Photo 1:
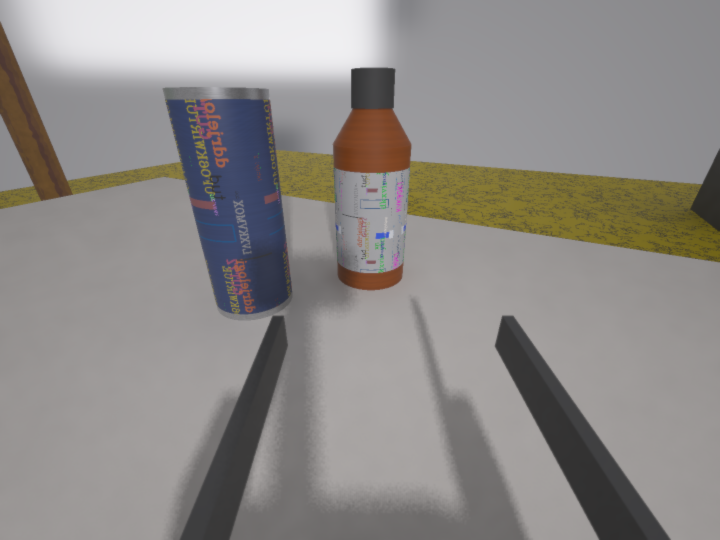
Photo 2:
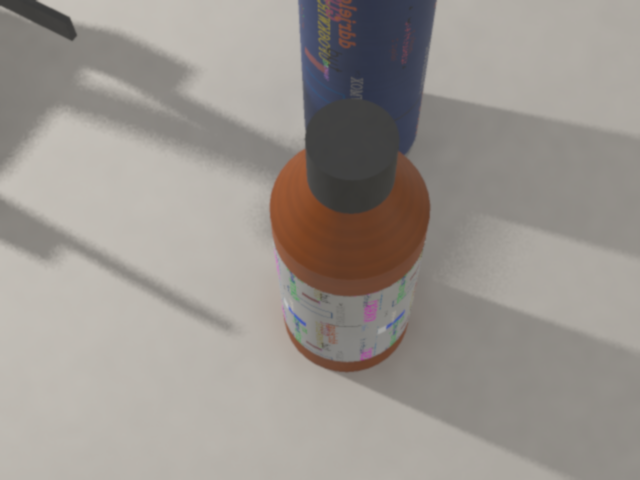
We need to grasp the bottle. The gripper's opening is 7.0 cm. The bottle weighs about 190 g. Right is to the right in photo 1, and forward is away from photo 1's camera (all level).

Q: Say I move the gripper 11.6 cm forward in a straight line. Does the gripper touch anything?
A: No
